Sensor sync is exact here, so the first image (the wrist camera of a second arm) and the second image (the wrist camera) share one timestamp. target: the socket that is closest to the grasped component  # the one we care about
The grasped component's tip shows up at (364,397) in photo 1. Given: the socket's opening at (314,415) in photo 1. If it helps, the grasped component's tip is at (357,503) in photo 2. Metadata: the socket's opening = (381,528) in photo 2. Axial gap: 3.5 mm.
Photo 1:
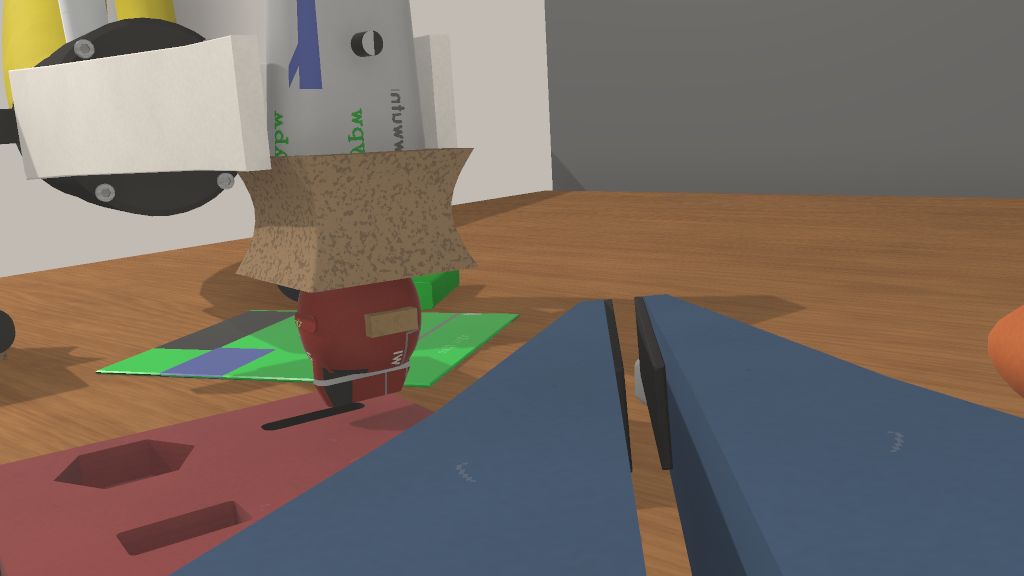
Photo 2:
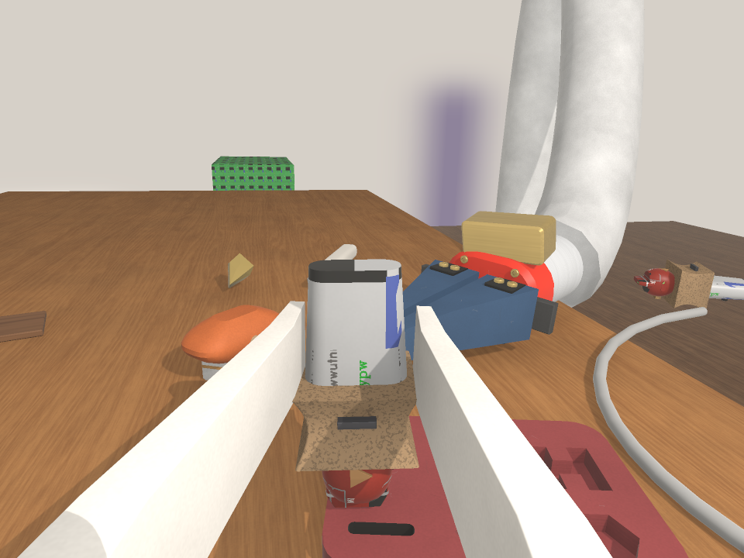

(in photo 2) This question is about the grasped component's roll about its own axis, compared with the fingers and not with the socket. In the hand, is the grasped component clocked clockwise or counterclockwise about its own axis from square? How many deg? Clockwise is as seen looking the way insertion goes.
Counterclockwise, 4°

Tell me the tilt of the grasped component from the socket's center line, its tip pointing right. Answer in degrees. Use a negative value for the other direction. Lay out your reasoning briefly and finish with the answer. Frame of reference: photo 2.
Tip at (357,503)
50 mm back along its center line: (356,362)
If it were straight, that would be at (359,363)
The difference has a component of 3.8 px left
At about 3.4 px/mm, that's 3.8 / 3.4 = 1.1 mm
Its rear end leans asin(1.1 / 50) = 1° that way, so its tip points right
Answer: 1

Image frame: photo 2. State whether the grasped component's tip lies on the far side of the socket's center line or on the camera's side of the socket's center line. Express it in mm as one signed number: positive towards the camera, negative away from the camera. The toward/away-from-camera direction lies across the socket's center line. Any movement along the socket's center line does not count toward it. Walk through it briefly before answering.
Photo 2: tip at (357,503), socket at (381,528)
Photo 1: tip at (364,397), socket at (314,415)
Let g be the gap along the axis, d the offset away from photo 2's camera, and s the offset to the right in photo 2
s ≈ -7.7 mm
In photo 2 it looks 6.9 mm out along the axis: 0.72 g + 0.69 d + 0.02 s = 6.9
In photo 1 it looks 2.4 mm out along the axis: 0.95 g - 0.28 d - 0.12 s = 2.4
Solving: g = 3.5 mm, d = 6.6 mm
Answer: -6.6

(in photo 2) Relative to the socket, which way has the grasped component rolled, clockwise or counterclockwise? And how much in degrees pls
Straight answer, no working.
Counterclockwise, 4°

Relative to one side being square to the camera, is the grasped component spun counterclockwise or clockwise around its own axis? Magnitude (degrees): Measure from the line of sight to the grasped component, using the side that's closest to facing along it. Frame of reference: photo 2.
0°
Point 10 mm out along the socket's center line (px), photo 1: (309,365)
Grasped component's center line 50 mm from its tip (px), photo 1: (348,132)
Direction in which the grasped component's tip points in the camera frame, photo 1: [0.03, 0.98, 0.18]
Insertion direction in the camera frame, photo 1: [0.05, 0.98, 0.19]
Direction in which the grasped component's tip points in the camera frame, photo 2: [0.00, 0.96, 0.29]
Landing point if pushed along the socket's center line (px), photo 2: (357,512)
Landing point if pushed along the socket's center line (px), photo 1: (366,414)

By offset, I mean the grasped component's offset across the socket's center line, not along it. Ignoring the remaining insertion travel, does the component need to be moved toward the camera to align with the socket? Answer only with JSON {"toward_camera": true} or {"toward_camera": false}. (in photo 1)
{"toward_camera": false}

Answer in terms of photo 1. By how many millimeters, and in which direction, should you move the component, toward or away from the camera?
2.8 mm away from the camera
